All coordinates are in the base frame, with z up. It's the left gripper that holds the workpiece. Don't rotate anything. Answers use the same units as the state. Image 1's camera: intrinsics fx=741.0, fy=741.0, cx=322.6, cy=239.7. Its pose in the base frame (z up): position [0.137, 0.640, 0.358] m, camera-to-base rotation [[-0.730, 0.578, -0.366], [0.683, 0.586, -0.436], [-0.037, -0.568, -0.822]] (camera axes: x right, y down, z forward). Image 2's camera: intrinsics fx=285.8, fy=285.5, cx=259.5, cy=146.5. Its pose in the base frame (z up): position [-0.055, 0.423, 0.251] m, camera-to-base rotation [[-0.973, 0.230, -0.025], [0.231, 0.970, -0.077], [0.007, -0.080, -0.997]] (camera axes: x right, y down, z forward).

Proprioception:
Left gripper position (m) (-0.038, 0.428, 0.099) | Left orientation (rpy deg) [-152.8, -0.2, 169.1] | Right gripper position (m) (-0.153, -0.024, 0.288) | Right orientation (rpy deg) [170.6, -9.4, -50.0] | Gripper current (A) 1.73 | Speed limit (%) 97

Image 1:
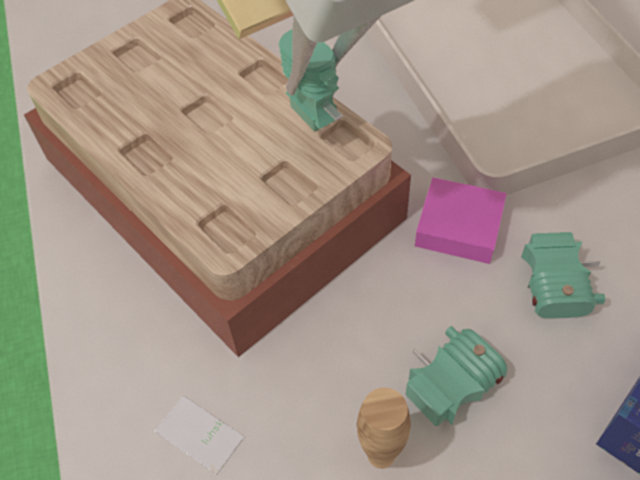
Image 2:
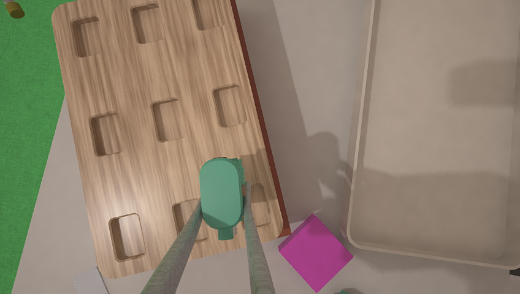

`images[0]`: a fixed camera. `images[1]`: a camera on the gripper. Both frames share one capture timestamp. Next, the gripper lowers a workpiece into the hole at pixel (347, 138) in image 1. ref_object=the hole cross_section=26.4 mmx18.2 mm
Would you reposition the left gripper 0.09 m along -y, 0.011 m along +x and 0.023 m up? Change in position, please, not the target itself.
(0.011, -0.090, 0.023)

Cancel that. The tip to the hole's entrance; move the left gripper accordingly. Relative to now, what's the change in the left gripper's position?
(-0.008, 0.016, -0.014)
